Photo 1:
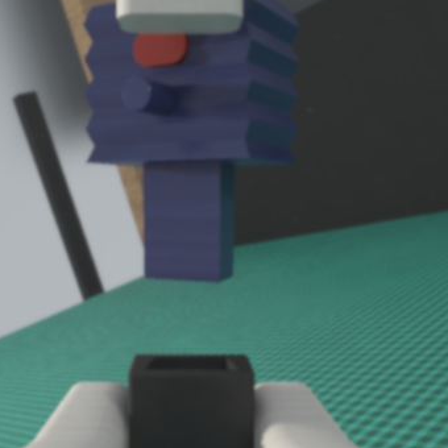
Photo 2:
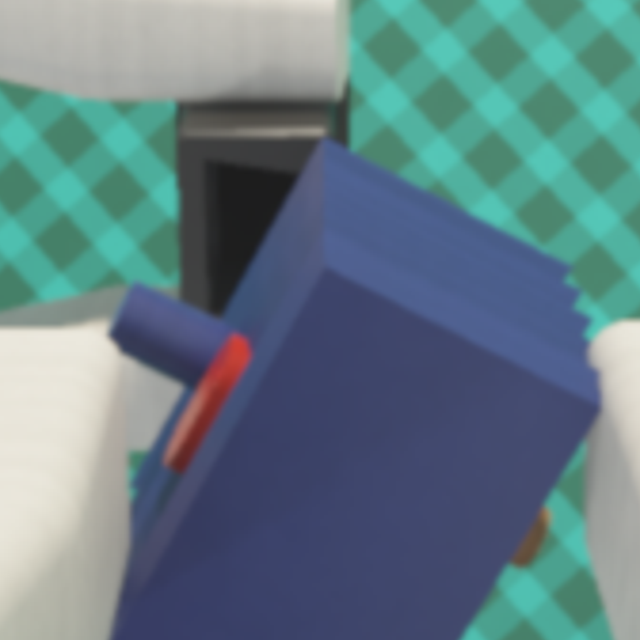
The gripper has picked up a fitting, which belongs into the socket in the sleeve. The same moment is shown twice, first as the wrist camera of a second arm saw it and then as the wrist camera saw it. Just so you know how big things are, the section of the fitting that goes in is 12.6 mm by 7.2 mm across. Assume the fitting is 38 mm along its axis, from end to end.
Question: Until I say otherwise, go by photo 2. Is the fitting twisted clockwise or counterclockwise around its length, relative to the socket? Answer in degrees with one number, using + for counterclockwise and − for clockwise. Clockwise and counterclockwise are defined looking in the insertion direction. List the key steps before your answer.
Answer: Across its leading end, its midline runs from (301, 269) to (388, 313)
Matched to the socket, that would run from (295, 291) to (394, 290)
So it's rolled about 29° clockwise
Answer: -29
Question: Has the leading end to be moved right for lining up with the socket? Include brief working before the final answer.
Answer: Leading end at (344, 291), socket at (256, 241)
Gap along the axis ≈ 11.4 mm
Pushed straight in, it lands at (343, 243)
Its miss has a component of 87.4 px right
Scale that way ≈ 13.28 px/mm
Offset = 87.4 / 13.28 = 6.6 mm
Answer: no
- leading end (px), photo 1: (192, 278)
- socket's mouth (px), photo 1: (190, 362)
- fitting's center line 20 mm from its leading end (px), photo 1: (192, 141)
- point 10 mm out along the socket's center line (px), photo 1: (191, 293)
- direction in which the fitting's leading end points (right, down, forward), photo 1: [0.00, 0.99, 0.15]
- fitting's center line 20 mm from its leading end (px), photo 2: (348, 397)
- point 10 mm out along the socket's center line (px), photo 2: (251, 282)
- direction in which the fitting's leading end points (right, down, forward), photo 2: [0.01, -0.23, 0.97]
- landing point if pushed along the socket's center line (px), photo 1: (192, 352)
